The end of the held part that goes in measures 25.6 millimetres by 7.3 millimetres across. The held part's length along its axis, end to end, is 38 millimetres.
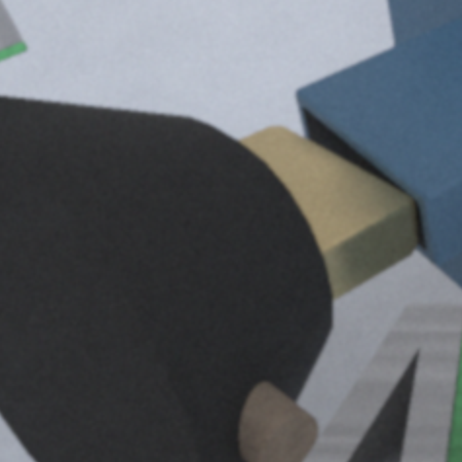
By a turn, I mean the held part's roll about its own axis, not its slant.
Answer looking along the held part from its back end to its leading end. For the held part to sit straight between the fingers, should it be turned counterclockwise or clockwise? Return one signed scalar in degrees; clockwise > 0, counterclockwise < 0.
-26

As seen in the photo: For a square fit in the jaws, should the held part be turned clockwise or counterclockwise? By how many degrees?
26° counterclockwise
